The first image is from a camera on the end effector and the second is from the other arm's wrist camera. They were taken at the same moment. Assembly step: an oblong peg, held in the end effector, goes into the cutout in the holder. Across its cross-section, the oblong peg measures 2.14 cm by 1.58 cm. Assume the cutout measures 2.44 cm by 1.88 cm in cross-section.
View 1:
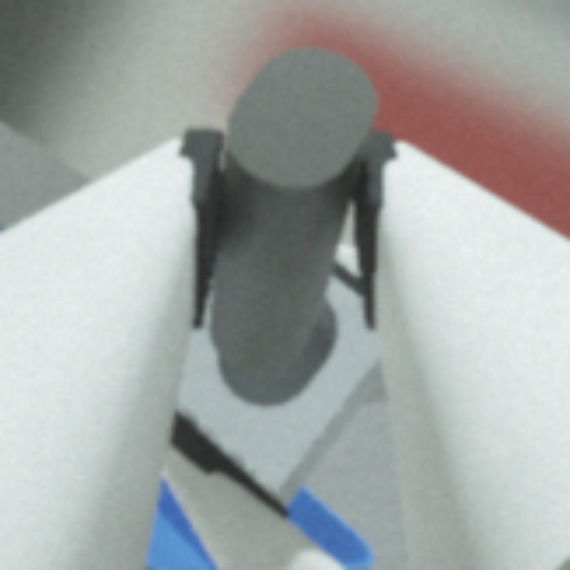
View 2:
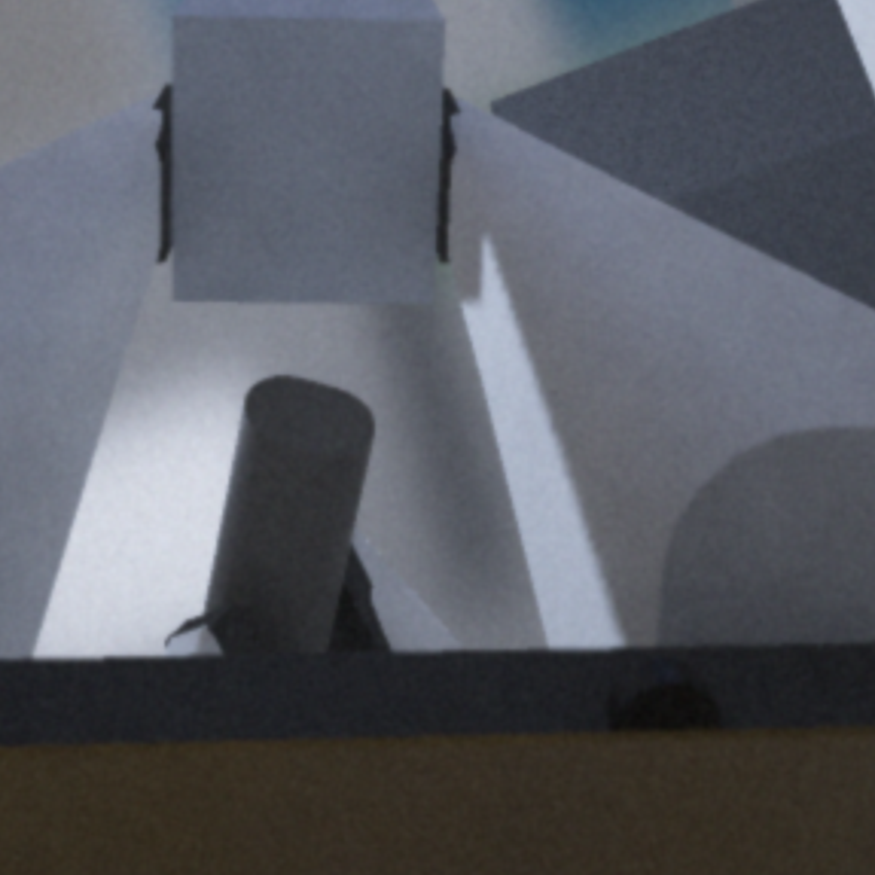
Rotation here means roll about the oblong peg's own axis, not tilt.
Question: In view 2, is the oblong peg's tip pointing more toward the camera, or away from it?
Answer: Toward

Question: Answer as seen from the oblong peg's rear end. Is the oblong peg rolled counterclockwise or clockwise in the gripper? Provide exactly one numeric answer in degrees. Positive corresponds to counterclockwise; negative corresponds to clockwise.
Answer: -27

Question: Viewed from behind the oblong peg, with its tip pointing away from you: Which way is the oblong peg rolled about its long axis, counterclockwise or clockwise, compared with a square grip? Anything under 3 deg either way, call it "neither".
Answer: Clockwise

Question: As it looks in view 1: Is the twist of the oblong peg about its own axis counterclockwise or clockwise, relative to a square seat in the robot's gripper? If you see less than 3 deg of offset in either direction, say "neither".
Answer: Clockwise

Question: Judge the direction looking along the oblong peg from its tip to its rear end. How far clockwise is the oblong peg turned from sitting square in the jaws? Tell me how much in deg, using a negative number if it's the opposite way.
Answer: -27
